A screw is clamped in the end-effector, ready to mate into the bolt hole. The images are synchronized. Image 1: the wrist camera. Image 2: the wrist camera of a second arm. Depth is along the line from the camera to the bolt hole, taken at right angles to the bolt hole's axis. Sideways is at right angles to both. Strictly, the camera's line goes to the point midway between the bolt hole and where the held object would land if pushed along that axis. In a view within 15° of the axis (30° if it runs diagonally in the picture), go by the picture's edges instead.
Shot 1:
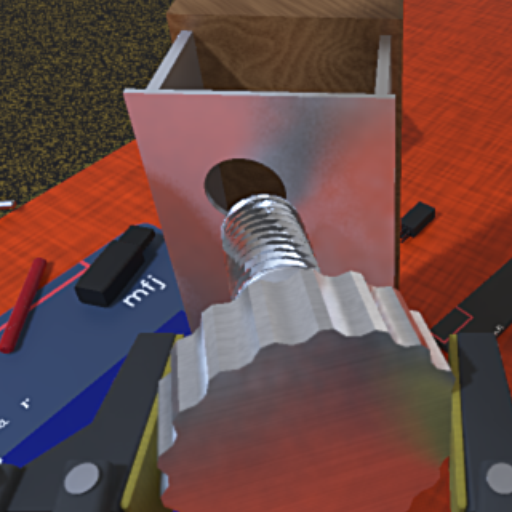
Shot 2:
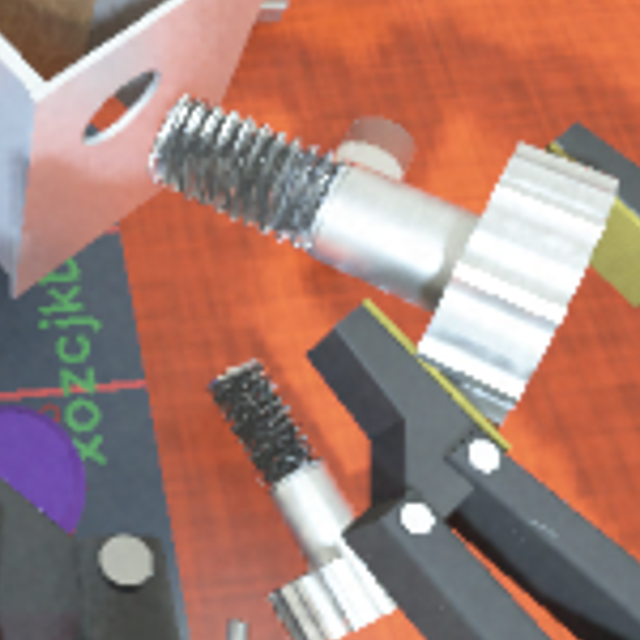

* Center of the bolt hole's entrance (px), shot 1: (245, 191)
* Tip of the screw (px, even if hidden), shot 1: (261, 228)
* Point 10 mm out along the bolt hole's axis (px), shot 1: (237, 217)
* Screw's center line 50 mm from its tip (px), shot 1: (296, 359)
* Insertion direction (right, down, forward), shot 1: [0.00, -0.64, 0.77]
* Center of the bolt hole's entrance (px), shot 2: (121, 108)
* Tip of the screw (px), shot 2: (170, 136)
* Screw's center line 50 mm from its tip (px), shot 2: (420, 248)
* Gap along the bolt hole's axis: 9.4 mm
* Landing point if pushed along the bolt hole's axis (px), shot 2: (138, 104)
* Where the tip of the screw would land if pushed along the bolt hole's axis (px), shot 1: (268, 204)
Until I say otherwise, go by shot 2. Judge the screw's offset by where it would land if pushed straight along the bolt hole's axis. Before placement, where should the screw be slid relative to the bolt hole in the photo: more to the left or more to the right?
It should be slid more to the left.
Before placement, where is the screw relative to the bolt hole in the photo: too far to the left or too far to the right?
It's too far to the right.
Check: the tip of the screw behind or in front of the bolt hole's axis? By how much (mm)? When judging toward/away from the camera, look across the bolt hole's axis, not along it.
Behind, 6.0 mm
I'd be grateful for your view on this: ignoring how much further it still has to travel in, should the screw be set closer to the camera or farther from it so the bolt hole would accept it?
closer
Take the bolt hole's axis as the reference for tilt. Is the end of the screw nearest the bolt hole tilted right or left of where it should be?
left
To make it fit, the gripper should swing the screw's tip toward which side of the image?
Right
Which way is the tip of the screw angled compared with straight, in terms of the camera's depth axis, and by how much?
Away from the camera, 2°
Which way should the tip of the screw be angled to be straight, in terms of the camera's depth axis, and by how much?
Toward the camera, 2°
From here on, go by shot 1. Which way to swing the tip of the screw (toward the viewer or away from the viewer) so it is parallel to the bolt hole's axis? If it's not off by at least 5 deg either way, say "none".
Toward
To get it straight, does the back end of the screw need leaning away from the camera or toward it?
Away from the camera
